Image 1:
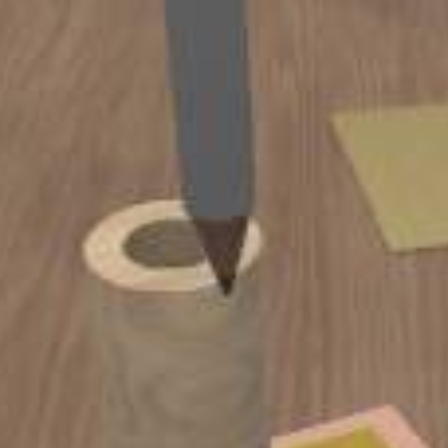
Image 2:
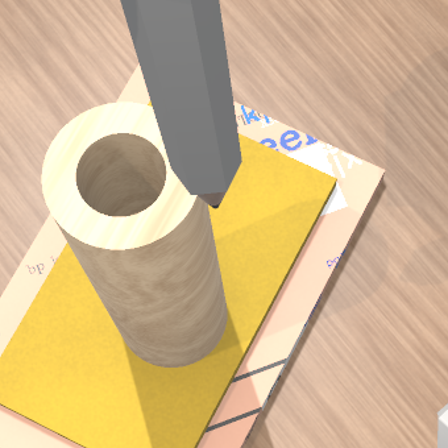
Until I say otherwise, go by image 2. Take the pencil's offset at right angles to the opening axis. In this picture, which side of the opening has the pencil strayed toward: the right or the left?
It has strayed toward the right.

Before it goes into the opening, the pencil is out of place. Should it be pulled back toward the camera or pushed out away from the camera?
Pushed out

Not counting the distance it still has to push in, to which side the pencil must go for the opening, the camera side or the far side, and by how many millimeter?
To the far side, 8 mm.
